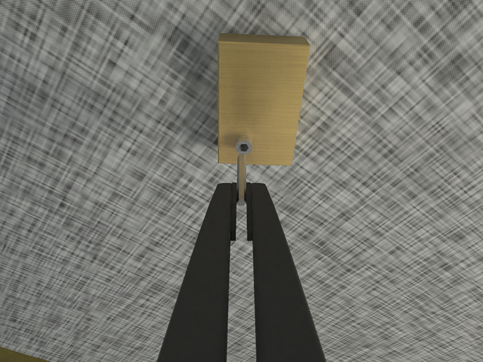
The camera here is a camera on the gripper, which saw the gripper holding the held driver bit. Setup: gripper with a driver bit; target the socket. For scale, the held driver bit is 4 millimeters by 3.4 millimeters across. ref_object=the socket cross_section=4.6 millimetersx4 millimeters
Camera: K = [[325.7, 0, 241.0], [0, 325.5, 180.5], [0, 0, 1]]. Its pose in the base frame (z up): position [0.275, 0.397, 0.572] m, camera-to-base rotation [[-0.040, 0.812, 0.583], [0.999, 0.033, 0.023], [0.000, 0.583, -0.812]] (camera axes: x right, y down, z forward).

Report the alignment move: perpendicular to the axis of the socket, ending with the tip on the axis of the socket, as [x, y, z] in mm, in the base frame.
[-2.8, 0.9, 0.0]
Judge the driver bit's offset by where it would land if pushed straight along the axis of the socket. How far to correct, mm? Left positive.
-1 mm
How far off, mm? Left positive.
1 mm
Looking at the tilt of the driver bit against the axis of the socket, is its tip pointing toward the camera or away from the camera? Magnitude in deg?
3° toward
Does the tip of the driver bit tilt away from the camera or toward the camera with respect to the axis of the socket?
toward
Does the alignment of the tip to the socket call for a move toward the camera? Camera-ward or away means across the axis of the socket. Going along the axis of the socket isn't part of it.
yes
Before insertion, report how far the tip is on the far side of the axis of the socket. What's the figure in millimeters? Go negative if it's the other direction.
3
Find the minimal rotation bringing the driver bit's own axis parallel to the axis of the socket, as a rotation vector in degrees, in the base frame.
[0, -3, 0]
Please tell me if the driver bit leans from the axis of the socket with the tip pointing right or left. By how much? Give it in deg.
0°
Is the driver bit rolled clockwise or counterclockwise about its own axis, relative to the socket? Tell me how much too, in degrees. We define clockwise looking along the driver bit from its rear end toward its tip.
Unclear from this view: probably between 15° clockwise and 17° counterclockwise. A closer look or another angle would help.
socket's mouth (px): (243, 147)
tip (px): (241, 156)
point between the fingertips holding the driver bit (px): (241, 187)
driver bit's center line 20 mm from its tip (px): (241, 184)
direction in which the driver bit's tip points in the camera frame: [0.00, -0.62, 0.78]
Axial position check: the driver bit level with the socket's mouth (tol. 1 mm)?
no
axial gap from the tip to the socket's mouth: 4 mm
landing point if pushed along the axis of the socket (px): (241, 152)
